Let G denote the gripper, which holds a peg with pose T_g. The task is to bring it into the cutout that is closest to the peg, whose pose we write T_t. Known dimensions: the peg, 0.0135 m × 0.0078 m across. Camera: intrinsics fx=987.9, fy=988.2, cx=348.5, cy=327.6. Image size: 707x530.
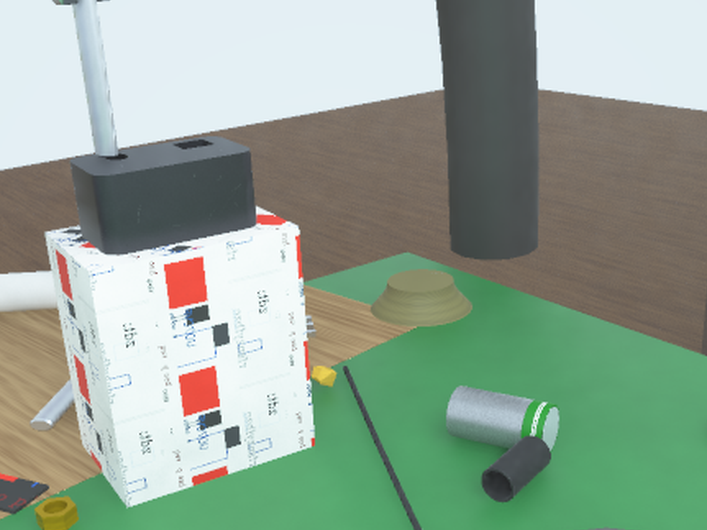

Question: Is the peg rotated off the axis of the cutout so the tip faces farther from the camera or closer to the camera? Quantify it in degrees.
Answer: 0.0°

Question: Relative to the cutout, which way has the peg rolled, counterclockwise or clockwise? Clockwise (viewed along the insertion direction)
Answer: Counterclockwise

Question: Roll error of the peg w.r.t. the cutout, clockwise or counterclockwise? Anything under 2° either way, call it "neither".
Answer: Counterclockwise

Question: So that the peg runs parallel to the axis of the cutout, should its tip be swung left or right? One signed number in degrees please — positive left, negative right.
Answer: 0.0

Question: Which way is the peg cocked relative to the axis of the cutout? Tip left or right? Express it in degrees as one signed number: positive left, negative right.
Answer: 0.0

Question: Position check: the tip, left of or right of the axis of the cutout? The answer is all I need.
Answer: Left

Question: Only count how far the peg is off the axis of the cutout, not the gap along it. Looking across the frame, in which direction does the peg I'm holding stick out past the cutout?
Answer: To the left.

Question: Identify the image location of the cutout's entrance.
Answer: (116, 156)

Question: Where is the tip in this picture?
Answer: (107, 155)

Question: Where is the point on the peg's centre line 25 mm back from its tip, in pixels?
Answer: (98, 100)

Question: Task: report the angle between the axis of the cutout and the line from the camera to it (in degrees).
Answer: 78.4

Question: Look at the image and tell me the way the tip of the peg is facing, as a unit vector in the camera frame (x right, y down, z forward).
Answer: [0.05, 0.92, 0.38]

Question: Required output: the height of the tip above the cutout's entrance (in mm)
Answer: 0.7

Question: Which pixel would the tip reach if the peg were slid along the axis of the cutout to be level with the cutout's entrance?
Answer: (107, 157)

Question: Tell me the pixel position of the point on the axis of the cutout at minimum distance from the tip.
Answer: (116, 155)

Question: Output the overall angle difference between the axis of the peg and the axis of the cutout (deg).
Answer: 0.0
